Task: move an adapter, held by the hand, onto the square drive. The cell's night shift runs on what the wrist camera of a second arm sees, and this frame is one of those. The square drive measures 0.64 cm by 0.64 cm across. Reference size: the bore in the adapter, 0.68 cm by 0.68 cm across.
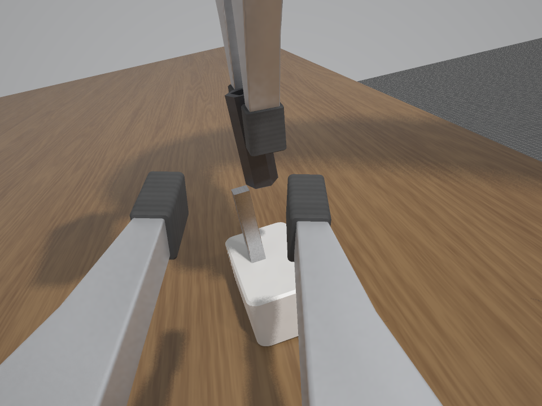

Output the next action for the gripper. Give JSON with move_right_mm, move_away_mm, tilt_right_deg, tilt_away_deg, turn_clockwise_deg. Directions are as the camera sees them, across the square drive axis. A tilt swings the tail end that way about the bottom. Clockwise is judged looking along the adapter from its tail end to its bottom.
{"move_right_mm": -9.2, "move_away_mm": -0.2, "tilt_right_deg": 0, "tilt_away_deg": 3, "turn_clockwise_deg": 20}
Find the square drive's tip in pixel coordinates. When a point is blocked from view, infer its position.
(240, 190)
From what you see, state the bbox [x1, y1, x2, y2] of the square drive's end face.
[230, 185, 249, 195]
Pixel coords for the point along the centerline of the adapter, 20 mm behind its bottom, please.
(251, 133)
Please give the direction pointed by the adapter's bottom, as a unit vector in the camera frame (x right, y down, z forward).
[0.18, 0.86, 0.48]
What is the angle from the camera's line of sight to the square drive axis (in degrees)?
67°
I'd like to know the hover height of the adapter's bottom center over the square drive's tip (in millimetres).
1.3 mm
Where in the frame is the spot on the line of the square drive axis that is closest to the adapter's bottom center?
(239, 187)
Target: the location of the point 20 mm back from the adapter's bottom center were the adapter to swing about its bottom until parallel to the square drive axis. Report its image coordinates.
(251, 132)
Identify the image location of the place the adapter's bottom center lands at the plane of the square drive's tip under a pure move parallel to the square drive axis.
(262, 184)
